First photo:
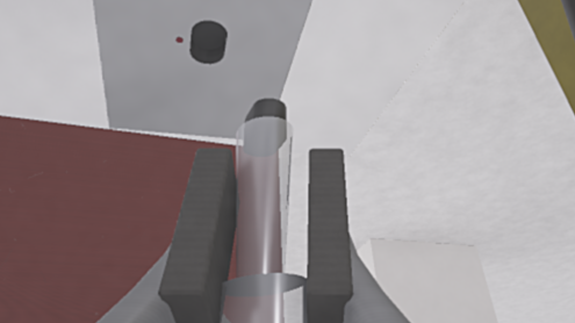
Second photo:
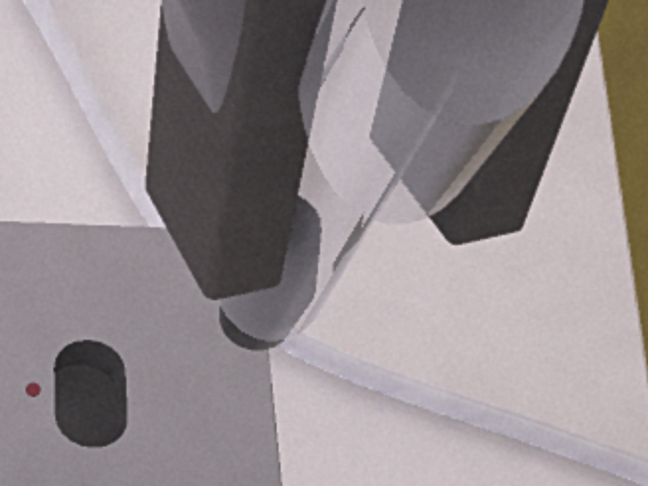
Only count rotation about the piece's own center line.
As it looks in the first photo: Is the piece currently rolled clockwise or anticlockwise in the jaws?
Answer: clockwise
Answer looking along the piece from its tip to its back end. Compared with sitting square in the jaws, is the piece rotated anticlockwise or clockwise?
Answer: anticlockwise
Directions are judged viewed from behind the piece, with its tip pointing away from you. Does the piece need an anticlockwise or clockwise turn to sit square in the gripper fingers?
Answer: anticlockwise
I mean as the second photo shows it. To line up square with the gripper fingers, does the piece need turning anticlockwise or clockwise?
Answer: anticlockwise
